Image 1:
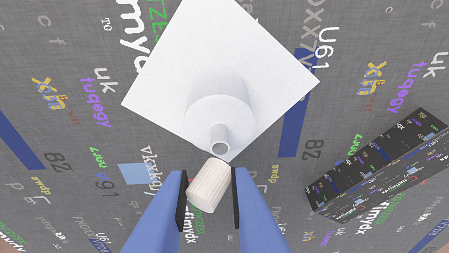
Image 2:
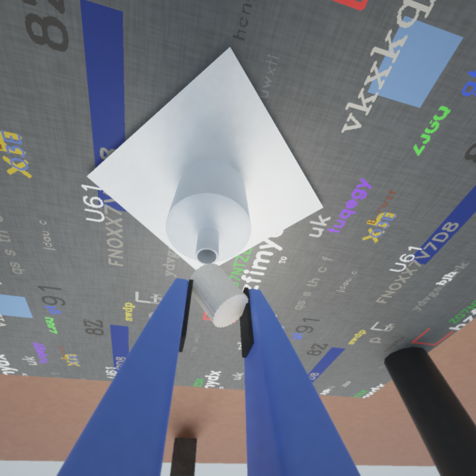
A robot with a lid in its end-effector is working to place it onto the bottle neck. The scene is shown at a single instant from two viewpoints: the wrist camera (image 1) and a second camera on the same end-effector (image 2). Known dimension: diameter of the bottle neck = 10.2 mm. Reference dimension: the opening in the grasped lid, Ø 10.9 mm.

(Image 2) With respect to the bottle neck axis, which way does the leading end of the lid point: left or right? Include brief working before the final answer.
Leading end at (205, 278)
10 mm back along its center line: (218, 294)
If it were straight, that would be at (203, 299)
The difference has a component of 14.5 px right
At about 2.77 px/mm, that's 14.5 / 2.77 = 5.2 mm
Its rear end leans asin(5.2 / 10) = 31° that way, so its leading end points left
Answer: Left
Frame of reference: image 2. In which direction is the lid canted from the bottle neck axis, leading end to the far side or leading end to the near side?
Far side
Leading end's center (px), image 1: (220, 168)
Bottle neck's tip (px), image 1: (220, 148)
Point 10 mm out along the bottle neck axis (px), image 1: (220, 163)
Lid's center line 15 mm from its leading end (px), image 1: (203, 195)
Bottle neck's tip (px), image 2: (206, 256)
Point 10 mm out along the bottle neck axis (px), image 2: (205, 273)
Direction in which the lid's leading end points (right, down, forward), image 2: [-0.56, -0.48, 0.67]
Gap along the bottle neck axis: 12.9 mm
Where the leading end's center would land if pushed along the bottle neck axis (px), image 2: (207, 256)
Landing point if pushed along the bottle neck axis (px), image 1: (220, 149)
